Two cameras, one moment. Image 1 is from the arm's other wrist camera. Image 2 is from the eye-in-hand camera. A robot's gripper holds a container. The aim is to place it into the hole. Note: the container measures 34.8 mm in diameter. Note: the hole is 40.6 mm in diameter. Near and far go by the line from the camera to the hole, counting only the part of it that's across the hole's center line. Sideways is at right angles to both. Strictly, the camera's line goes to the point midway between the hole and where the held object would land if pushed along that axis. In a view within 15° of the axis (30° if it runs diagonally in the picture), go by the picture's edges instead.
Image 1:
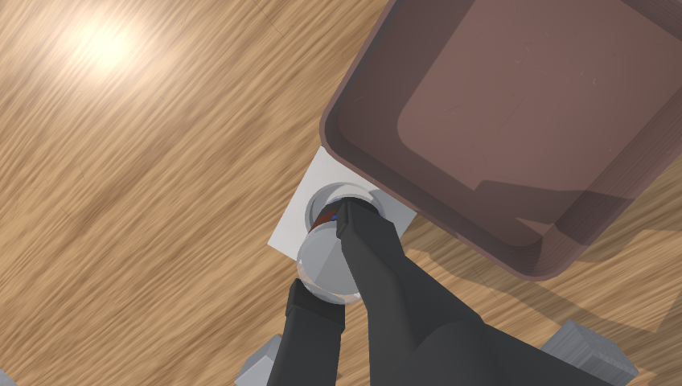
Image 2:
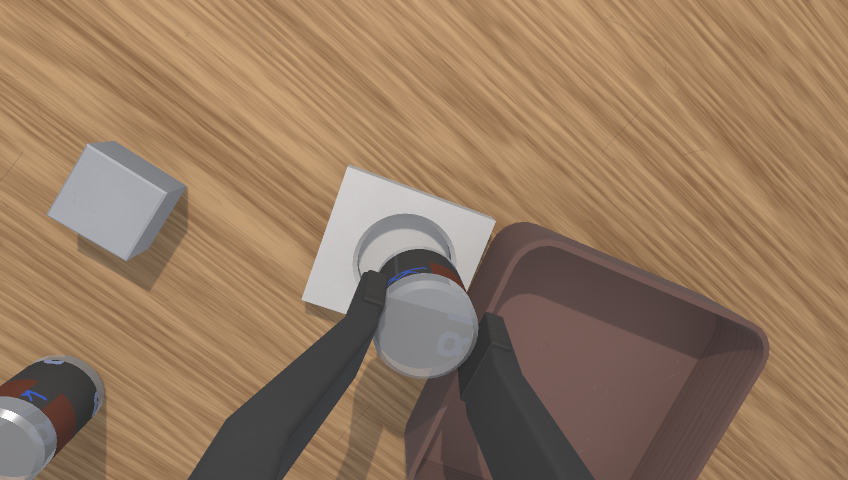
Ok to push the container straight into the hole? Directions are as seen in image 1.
No. Shift the container 4 mm left and 5 mm farther from the camera. Then guide it straight in.
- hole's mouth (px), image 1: [344, 221]
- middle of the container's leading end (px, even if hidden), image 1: [352, 224]
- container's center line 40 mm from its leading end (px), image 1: [339, 262]
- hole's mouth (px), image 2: [404, 264]
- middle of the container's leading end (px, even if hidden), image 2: [417, 285]
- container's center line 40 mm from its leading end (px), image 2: [424, 325]
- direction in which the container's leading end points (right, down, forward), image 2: [-0.08, -0.25, 0.97]
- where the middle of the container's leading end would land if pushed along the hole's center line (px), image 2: [415, 276]
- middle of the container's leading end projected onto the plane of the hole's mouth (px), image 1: [355, 216]
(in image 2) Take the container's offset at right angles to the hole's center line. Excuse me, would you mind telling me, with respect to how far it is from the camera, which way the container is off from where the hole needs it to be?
Too far from the camera
